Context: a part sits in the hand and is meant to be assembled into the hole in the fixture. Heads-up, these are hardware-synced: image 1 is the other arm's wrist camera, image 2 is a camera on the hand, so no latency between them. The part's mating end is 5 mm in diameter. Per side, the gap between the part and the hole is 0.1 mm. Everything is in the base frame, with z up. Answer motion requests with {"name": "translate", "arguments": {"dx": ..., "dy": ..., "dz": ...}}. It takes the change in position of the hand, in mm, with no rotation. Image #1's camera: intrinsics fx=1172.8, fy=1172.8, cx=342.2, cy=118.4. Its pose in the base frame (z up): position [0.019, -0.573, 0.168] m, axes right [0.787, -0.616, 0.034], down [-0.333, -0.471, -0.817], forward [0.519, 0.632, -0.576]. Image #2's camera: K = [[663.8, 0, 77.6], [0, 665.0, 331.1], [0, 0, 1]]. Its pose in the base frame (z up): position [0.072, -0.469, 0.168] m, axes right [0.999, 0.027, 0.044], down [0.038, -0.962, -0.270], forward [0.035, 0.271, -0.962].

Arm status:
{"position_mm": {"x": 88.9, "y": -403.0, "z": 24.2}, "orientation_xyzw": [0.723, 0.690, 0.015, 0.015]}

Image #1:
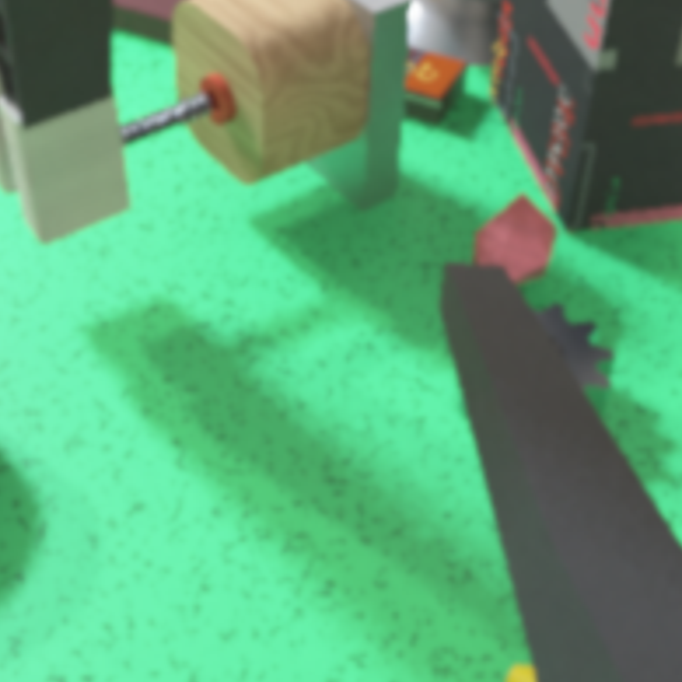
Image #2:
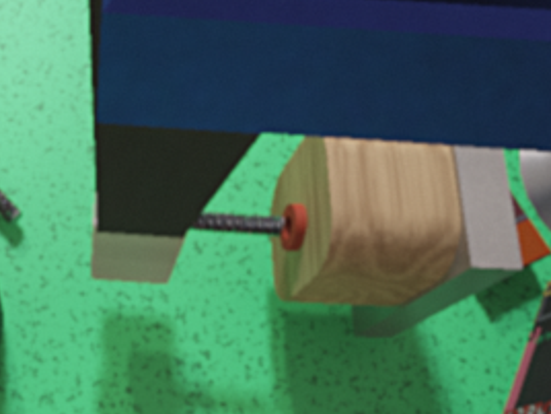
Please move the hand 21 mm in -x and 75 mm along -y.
{"name": "translate", "arguments": {"dx": -21.0, "dy": -75.0, "dz": 0.0}}
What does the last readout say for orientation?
[0.723, 0.690, 0.015, 0.015]
